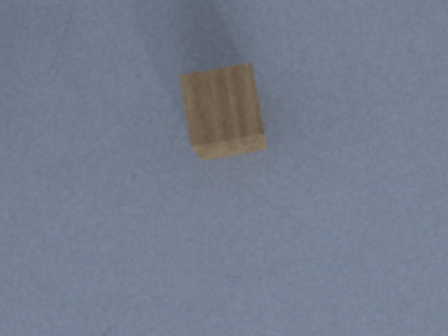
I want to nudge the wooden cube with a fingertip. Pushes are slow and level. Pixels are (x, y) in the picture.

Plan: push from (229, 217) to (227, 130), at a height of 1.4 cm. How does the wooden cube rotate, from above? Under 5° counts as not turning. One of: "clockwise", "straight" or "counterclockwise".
straight
